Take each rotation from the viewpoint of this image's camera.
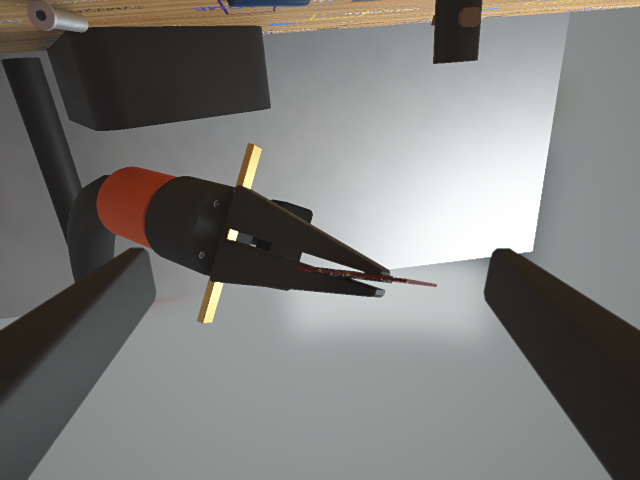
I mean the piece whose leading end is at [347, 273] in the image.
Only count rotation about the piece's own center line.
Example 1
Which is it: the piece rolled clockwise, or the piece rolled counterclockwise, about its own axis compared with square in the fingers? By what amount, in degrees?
10° counterclockwise
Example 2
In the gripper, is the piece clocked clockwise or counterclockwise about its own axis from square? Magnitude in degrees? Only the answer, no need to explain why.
10° counterclockwise
